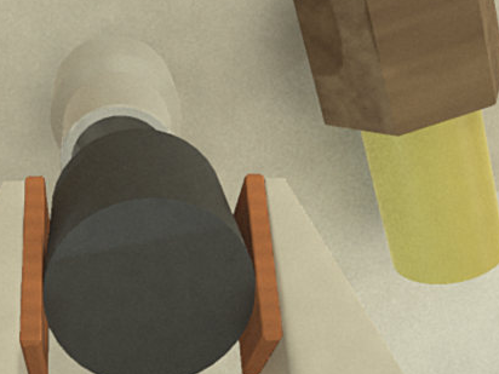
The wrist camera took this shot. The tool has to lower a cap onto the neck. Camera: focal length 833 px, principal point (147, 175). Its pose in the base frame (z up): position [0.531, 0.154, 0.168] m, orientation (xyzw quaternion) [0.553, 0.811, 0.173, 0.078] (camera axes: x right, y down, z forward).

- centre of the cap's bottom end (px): (137, 209)
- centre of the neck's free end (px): (120, 162)
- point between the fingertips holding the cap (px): (142, 203)
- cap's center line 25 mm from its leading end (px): (150, 295)
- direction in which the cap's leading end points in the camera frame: [-0.07, -0.37, 0.93]
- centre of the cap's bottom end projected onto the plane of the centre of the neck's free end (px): (132, 168)
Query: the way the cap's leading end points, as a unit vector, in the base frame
[0.00, 0.00, -1.00]
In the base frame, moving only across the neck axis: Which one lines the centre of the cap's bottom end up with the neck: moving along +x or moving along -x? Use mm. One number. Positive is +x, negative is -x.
-0.3
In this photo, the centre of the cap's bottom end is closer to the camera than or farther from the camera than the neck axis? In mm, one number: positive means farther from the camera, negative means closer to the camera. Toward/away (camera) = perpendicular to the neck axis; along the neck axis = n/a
+1.3
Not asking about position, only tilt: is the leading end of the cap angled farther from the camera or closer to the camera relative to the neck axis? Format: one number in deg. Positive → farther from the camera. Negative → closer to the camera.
0.0
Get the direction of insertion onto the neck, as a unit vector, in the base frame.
[0.00, 0.00, -1.00]
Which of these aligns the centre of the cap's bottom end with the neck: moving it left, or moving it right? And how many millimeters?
left, 1.9 mm
